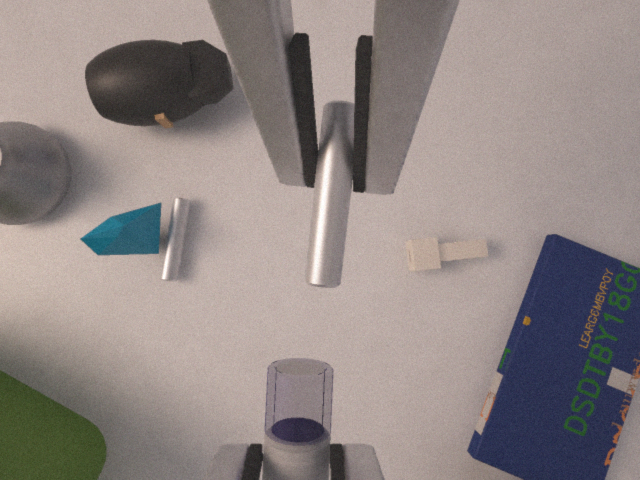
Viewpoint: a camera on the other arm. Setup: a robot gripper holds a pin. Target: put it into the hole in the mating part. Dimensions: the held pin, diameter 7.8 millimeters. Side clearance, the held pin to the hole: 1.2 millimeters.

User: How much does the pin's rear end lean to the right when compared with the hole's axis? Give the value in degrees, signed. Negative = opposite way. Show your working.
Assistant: Tip at [322, 284]
30 mm back along its center line: [338, 141]
If it were straight, that would be at [328, 143]
The difference has a component of 9.6 px to the right
At about 4.77 px/mm, that's 9.6 / 4.77 = 2.0 mm
Its rear end leans asin(2.0 / 30) = 4° that way, so its tip points to the left
=> +4

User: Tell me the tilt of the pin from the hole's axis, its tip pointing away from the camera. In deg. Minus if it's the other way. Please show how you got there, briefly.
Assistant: If it were straight, the pin would be seen about 85° from end-on
It's seen about 80° from end-on
Its rear end leans 85 - 80 = 5° nearer to the camera, so its tip points further from the camera
=> +5

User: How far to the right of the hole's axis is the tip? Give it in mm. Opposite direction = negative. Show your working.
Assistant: Tip at [322, 284], hole at [300, 366]
Gap along the axis ≈ 17.1 mm
Pushed straight in, it lands at [318, 367]
Its miss has a component of 17.7 px to the right
Scale that way ≈ 4.82 px/mm
Offset = 17.7 / 4.82 = 3.7 mm
=> +3.7

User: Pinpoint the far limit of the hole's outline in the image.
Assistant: [301, 359]

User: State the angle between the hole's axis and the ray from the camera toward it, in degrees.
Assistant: 73

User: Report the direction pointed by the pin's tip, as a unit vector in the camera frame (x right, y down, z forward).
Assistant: [-0.11, 0.99, 0.04]

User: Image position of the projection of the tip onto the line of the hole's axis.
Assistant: [304, 284]

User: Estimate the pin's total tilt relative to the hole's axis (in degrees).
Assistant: 6
